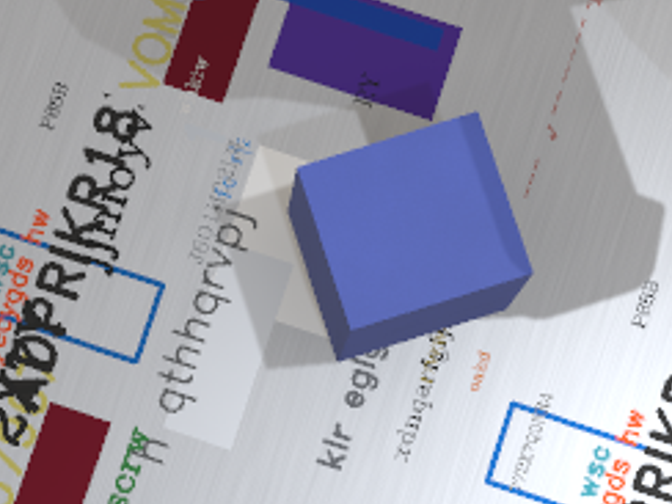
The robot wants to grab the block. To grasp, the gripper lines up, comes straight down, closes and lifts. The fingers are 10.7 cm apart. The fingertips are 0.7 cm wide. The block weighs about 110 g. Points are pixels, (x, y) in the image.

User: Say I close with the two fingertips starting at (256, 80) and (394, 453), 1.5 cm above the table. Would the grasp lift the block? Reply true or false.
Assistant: true
